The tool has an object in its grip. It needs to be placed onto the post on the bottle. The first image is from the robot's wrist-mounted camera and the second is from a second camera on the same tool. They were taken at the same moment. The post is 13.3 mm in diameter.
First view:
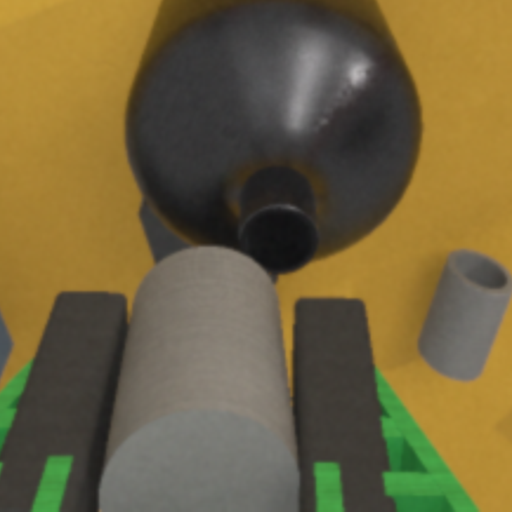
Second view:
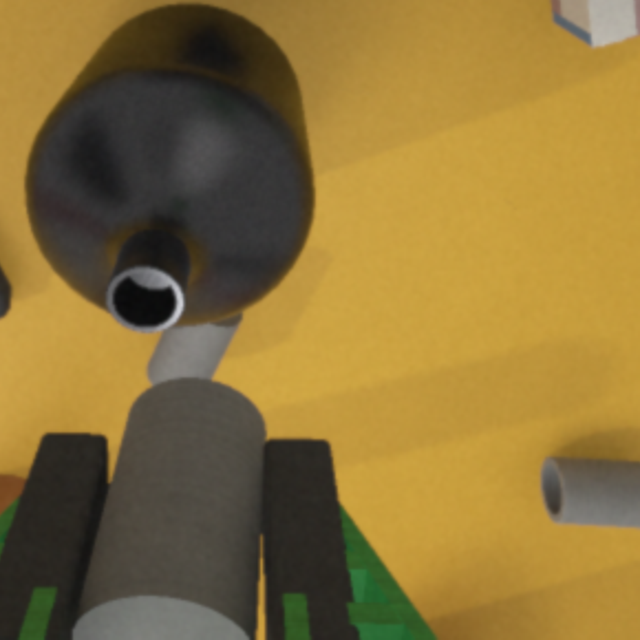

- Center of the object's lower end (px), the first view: (206, 312)
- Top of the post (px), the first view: (279, 241)
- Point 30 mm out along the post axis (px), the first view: (286, 383)
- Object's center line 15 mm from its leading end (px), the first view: (204, 391)
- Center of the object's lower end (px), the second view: (196, 428)
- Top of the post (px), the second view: (144, 300)
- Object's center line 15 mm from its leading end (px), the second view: (182, 526)
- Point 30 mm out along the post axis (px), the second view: (111, 434)
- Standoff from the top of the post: 23.1 mm
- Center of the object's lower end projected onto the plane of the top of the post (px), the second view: (207, 327)
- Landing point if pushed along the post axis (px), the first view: (214, 214)
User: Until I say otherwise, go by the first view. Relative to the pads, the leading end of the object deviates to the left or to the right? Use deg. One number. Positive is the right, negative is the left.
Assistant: -3
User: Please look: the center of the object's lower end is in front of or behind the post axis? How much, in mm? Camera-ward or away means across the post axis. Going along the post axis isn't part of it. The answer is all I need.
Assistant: 5.0 mm in front
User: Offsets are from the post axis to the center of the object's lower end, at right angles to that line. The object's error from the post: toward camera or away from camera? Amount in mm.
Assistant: Toward camera, 5.0 mm.
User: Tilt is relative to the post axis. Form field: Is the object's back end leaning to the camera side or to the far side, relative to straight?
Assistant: The back end leans 5° to the camera side.
